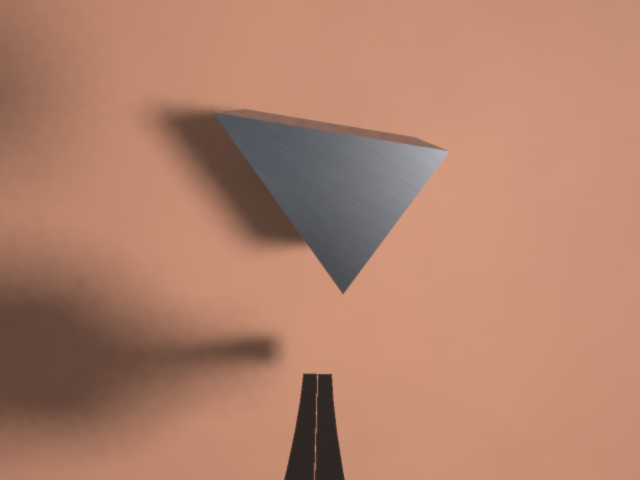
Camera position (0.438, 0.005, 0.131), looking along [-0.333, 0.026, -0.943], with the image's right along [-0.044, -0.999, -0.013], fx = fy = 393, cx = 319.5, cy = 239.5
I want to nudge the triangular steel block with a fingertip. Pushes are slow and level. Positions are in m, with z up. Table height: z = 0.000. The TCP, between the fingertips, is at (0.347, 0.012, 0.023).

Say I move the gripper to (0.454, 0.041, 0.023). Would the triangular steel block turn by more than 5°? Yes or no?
No

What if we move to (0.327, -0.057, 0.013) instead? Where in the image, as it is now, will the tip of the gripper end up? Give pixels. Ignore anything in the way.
(503, 407)

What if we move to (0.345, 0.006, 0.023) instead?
(333, 391)
